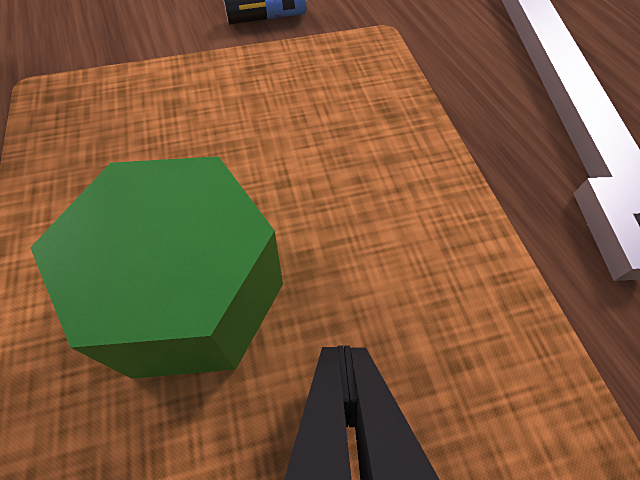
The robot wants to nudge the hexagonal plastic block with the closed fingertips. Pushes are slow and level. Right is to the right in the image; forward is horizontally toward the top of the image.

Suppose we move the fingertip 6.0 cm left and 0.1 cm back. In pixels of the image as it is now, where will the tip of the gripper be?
[172, 359]

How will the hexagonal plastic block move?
It slides, and turns clockwise by about 30° (seen from above).

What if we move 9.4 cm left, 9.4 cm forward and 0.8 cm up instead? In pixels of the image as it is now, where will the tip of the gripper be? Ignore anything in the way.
[127, 138]

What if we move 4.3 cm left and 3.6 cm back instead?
[204, 475]

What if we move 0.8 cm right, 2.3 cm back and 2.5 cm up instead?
[382, 422]

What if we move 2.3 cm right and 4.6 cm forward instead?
[395, 242]

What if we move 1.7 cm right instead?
[392, 356]

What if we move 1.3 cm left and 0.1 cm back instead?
[305, 360]
